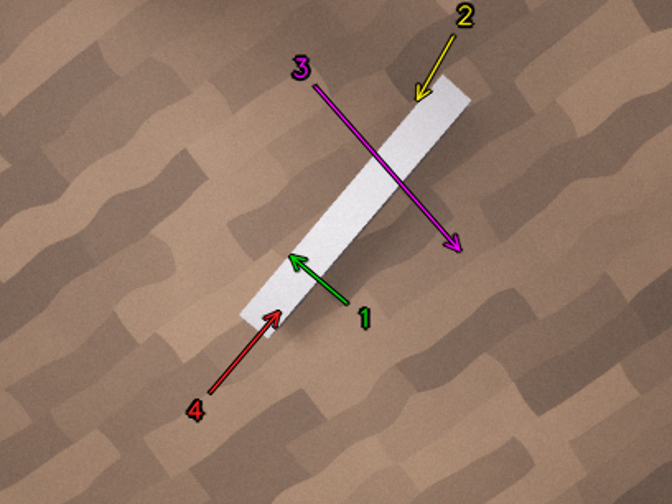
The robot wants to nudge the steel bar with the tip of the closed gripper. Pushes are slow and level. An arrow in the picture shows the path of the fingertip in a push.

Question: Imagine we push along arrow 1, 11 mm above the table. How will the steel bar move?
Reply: It slides, and turns clockwise by about 15° (seen from above).
